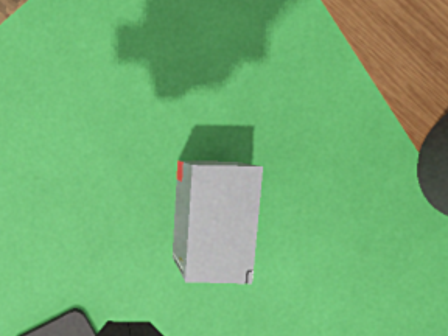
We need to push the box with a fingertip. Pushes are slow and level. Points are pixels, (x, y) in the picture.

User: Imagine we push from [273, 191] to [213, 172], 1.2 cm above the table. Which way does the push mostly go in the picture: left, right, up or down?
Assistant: left

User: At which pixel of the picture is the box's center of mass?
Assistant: [212, 217]

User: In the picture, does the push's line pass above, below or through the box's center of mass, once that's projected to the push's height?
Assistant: Above it

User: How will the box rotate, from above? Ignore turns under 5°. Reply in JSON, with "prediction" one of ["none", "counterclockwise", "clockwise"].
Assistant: {"prediction": "counterclockwise"}
